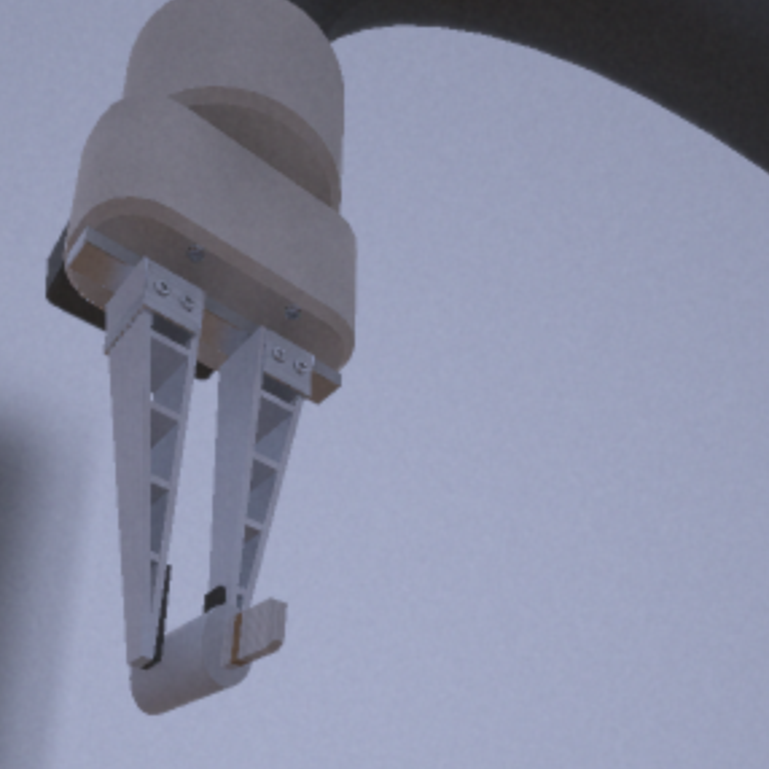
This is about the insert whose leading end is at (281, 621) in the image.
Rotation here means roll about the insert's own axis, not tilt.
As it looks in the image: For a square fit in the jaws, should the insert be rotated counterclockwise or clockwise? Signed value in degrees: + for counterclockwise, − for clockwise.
-1.9
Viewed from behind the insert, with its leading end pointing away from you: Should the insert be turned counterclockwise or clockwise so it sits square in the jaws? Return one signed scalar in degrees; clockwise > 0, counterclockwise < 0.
-1.9
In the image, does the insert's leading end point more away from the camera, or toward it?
toward
